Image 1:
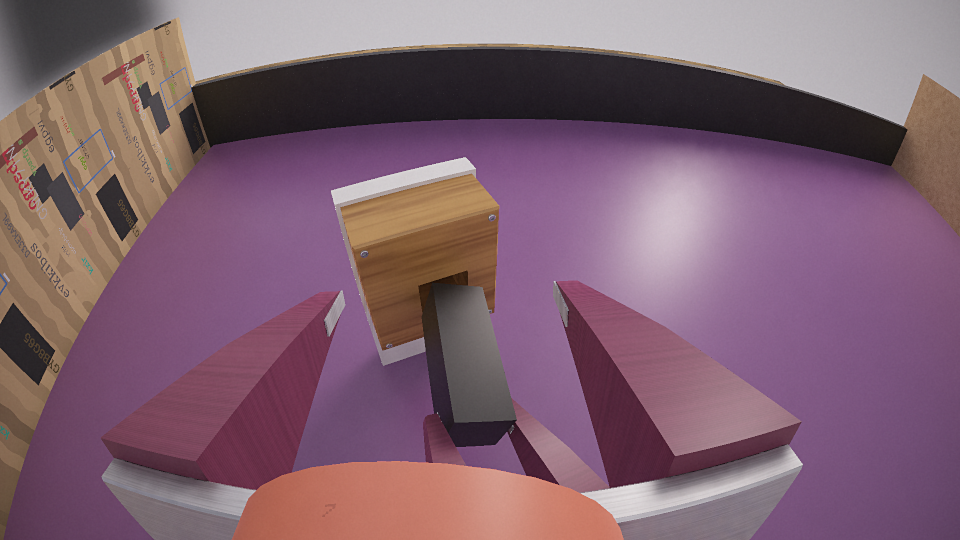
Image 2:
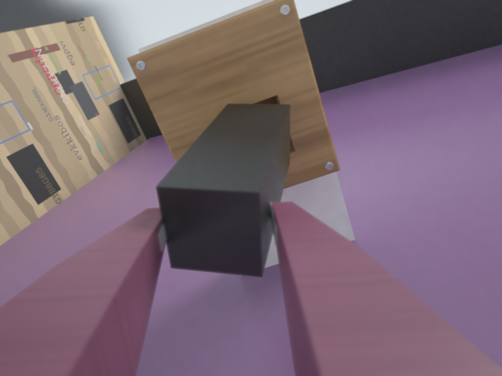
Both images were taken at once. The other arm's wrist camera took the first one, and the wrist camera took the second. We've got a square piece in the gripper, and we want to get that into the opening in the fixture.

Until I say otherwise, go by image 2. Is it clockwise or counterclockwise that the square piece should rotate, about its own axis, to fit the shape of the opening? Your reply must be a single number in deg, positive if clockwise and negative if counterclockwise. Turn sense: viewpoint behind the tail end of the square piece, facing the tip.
-17

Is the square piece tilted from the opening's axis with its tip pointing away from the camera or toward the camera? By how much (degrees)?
2° toward

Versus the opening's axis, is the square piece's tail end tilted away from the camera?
yes

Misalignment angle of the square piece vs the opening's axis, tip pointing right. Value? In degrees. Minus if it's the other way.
14

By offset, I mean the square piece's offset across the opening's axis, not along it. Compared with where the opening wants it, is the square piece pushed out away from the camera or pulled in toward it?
Pulled in

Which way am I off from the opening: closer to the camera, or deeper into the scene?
Closer to the camera.

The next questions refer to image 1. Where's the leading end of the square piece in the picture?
(451, 302)

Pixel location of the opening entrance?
(444, 295)

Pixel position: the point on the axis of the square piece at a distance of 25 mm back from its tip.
(457, 334)

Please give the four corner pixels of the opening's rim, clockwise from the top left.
(418, 285), (467, 270), (468, 304), (423, 319)

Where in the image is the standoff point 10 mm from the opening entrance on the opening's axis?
(450, 306)

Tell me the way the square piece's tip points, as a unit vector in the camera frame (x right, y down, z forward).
[-0.18, -0.69, 0.70]

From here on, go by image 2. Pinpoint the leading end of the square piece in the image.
(259, 134)

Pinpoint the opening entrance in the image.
(258, 134)

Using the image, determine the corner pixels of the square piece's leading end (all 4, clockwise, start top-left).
(227, 103), (290, 104), (289, 163), (231, 160)

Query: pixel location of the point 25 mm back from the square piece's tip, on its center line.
(250, 153)

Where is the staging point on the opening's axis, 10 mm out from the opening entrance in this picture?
(259, 139)

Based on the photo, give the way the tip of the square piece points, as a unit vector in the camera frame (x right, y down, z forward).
[0.19, -0.48, 0.86]

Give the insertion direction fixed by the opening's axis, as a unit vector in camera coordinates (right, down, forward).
[-0.04, -0.41, 0.91]

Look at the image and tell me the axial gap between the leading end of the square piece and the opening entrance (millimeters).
8.5

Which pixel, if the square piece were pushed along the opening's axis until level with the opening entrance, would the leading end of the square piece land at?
(258, 129)

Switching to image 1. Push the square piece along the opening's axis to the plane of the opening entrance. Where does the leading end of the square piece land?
(446, 292)
